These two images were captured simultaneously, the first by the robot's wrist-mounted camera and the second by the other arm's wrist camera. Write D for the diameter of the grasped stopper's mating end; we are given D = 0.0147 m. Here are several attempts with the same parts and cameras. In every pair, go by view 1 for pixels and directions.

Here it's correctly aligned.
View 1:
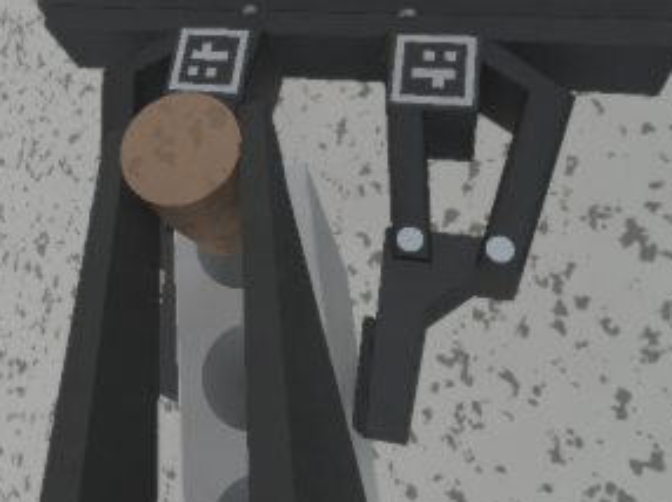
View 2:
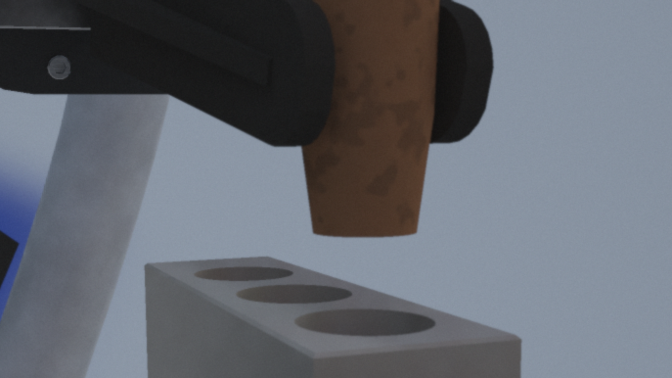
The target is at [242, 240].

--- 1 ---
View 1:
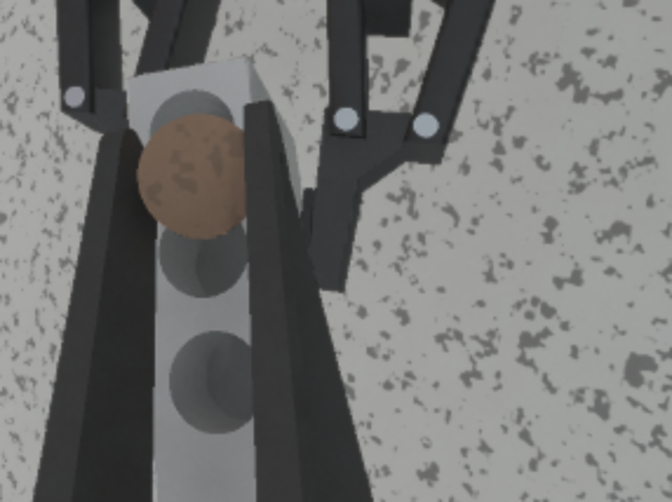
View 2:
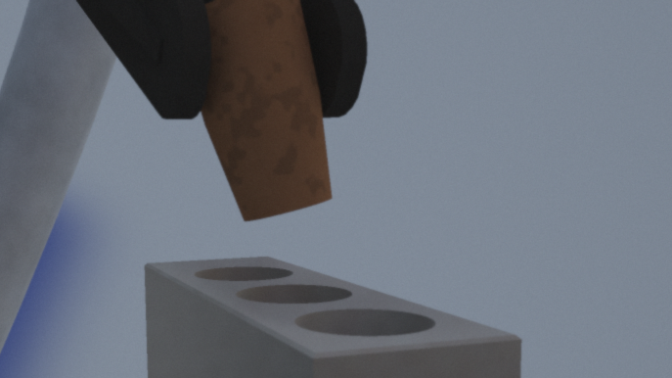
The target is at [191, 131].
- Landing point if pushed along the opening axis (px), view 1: [218, 208]
